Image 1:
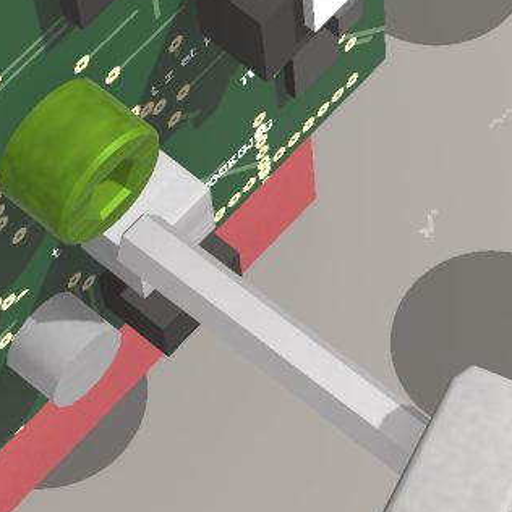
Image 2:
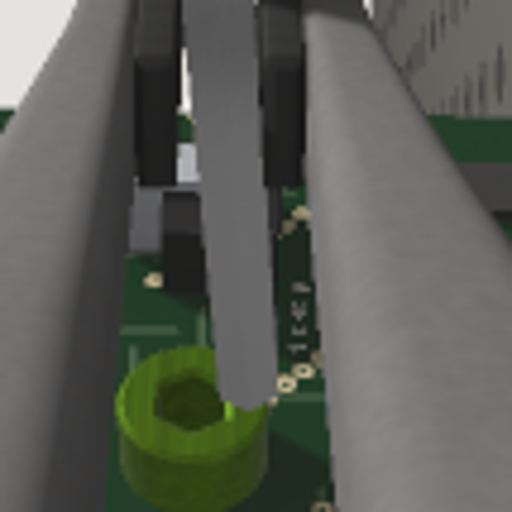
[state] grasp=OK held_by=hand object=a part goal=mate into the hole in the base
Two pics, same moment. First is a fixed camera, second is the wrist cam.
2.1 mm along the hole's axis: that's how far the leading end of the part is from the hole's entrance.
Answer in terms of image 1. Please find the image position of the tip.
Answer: (135, 235)

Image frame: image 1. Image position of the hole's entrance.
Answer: (113, 189)

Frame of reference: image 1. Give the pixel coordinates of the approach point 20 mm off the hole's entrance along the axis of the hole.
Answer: (332, 360)

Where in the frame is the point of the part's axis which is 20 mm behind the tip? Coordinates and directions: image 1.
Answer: (351, 398)

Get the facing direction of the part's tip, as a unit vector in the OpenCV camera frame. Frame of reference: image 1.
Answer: [-0.76, -0.55, 0.35]

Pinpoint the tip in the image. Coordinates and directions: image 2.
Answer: (249, 387)

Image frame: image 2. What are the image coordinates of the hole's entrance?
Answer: (193, 399)

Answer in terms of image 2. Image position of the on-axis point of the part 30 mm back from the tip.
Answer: (220, 34)

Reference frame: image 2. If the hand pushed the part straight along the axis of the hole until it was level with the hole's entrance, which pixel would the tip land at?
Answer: (248, 407)

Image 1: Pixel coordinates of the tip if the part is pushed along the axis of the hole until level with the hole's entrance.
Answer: (113, 218)

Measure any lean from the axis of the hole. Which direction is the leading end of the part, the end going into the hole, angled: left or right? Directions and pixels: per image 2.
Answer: right

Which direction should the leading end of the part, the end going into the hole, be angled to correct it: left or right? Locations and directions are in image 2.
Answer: left

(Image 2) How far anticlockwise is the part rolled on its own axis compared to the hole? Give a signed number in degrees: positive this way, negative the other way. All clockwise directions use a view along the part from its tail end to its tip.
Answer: 1

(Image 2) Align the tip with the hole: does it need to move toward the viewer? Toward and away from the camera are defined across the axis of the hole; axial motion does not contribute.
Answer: No

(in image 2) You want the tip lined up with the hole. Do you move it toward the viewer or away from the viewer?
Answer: Away
